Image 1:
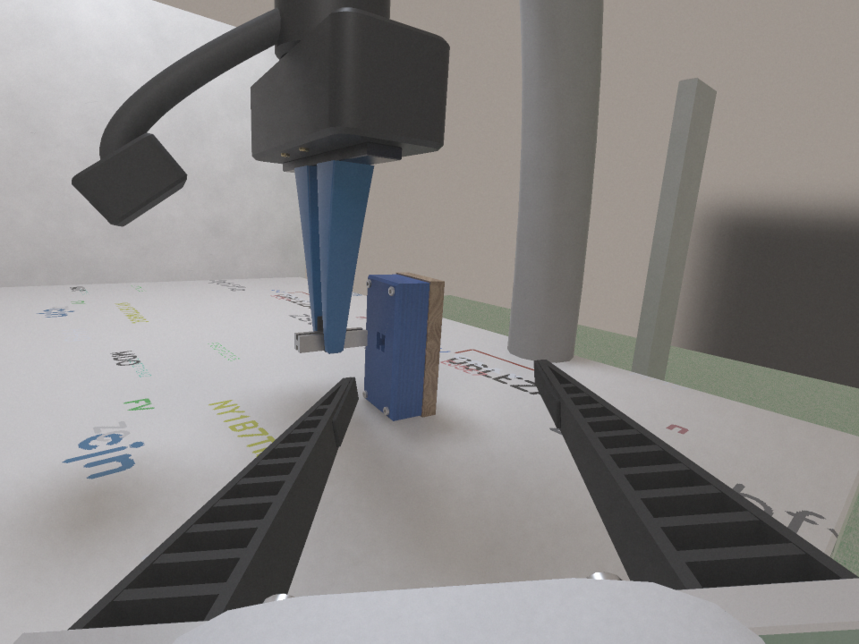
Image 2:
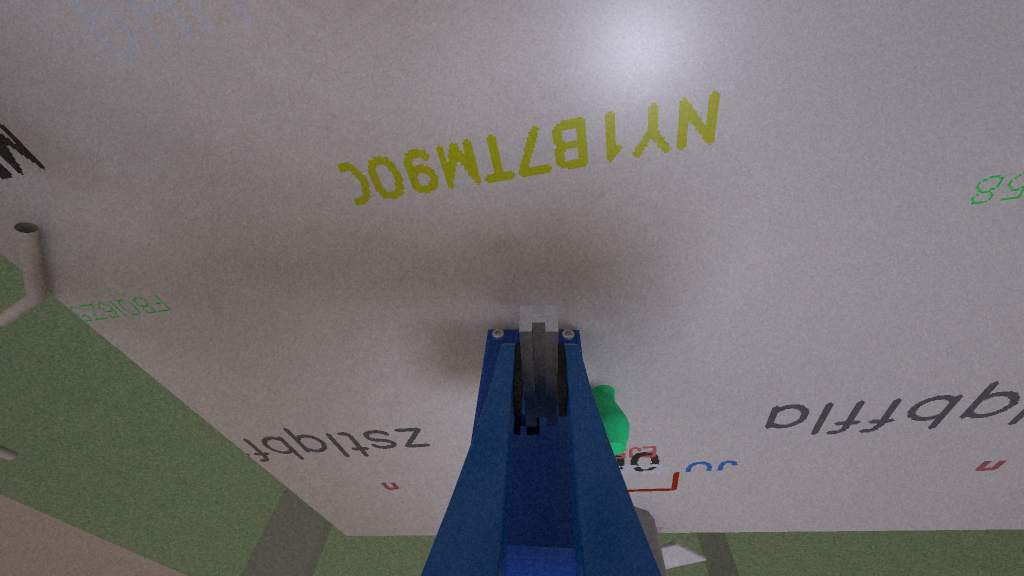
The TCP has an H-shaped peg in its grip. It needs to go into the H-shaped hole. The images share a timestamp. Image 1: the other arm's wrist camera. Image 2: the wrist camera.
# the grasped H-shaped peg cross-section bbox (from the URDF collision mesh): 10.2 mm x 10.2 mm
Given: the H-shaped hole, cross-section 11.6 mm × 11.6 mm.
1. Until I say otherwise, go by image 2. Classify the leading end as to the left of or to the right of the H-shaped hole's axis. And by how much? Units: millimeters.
right, 6 mm

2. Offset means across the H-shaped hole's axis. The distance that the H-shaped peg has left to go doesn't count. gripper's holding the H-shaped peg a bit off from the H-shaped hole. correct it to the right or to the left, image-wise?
to the left

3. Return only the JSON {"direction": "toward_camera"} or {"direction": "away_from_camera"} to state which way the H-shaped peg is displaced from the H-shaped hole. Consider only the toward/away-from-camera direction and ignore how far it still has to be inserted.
{"direction": "toward_camera"}
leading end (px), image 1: (363, 336)
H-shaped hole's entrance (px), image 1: (380, 341)
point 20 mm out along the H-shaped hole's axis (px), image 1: (352, 344)
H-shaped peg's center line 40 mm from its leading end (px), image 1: (304, 342)
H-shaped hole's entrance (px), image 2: (523, 420)
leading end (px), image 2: (541, 413)
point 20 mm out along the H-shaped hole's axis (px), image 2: (521, 386)
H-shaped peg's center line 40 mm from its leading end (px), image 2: (539, 330)
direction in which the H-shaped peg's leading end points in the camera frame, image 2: [0.07, 0.79, 0.61]
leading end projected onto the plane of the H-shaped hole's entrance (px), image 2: (541, 427)
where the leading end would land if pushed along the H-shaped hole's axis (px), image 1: (376, 335)

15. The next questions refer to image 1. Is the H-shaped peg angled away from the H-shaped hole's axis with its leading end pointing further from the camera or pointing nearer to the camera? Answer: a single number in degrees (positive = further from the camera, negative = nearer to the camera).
0.9

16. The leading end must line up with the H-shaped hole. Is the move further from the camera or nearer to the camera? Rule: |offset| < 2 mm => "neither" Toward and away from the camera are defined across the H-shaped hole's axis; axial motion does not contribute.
nearer

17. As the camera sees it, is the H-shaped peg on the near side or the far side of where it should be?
the far side

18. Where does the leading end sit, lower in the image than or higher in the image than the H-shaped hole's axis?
higher
